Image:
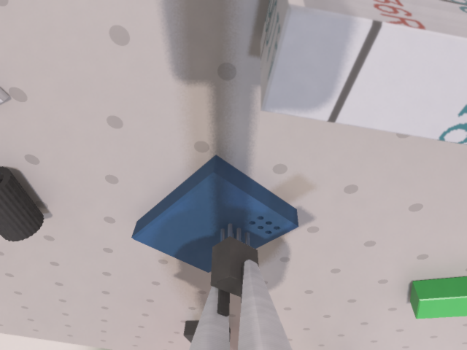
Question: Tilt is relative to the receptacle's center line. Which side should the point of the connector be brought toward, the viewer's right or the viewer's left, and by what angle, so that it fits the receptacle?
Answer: The viewer's right, 4°
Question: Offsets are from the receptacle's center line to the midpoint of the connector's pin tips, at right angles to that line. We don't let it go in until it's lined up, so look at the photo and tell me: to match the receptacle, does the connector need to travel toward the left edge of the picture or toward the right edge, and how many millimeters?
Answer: Toward the right edge, 13.1 mm
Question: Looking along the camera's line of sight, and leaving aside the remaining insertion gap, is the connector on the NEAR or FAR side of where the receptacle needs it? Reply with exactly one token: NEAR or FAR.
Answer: FAR
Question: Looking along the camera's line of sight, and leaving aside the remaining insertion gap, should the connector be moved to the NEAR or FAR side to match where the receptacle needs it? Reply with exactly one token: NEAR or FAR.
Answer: NEAR
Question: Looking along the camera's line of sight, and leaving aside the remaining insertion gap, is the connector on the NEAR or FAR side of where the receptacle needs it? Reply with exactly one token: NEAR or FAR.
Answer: FAR
